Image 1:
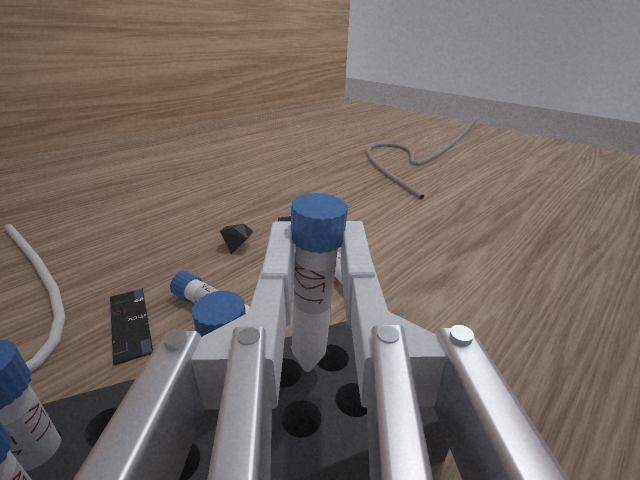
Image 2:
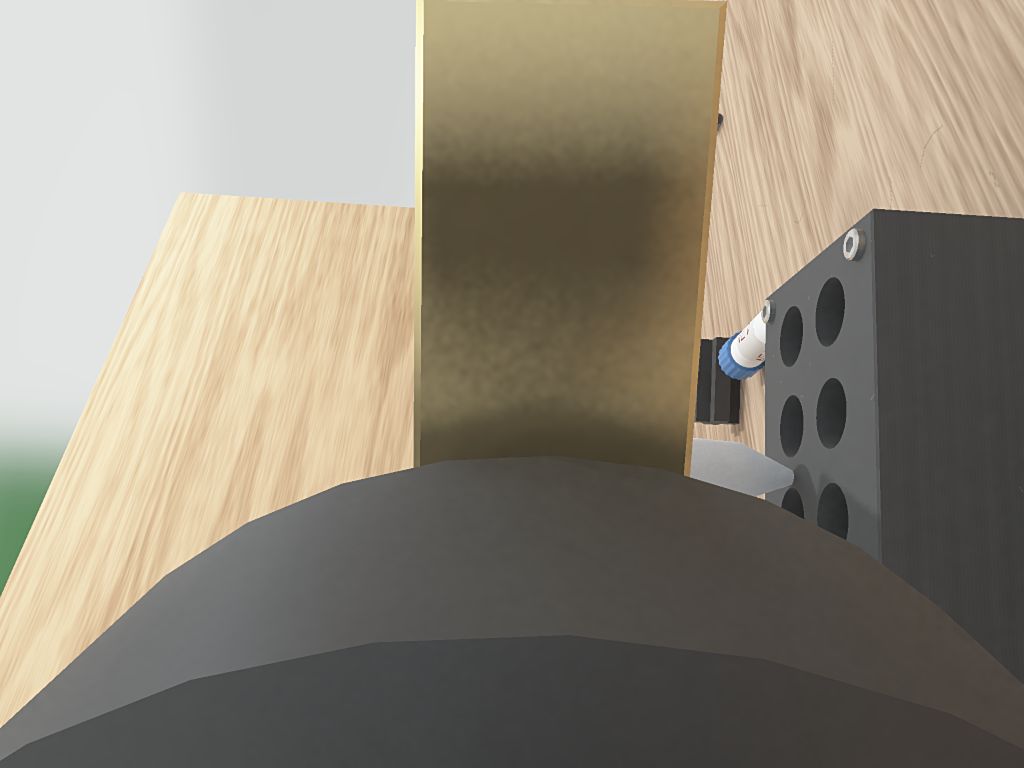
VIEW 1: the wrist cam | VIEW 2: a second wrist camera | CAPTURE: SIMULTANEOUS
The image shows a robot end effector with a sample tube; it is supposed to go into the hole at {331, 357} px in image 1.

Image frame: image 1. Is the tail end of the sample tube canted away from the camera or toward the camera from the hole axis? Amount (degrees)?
toward, 1°
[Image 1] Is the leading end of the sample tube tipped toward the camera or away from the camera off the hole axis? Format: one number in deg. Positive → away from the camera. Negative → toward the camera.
1
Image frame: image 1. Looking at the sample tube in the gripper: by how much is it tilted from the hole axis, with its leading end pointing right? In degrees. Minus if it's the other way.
-2
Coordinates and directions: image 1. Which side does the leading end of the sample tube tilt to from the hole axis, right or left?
left
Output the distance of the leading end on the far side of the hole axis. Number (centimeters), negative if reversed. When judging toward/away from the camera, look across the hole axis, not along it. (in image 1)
-0.7
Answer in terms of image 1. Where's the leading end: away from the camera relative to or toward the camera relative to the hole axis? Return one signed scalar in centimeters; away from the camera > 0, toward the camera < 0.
-0.7
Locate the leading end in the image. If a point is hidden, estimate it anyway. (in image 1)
[307, 368]
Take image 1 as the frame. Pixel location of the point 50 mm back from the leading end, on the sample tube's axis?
[314, 276]
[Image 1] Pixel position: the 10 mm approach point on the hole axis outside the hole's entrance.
[332, 341]
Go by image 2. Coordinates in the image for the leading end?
[790, 477]
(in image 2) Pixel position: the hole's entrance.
[791, 426]
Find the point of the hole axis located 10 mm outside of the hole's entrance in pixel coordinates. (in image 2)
[749, 423]
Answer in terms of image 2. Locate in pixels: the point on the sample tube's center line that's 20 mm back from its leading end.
[706, 469]
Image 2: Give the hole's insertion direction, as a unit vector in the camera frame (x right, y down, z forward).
[1.00, 0.06, 0.01]
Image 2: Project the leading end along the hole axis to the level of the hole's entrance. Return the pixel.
[795, 477]
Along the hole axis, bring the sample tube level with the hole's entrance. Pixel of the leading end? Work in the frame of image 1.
[307, 370]
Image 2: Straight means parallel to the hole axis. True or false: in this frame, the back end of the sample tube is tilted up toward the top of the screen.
True
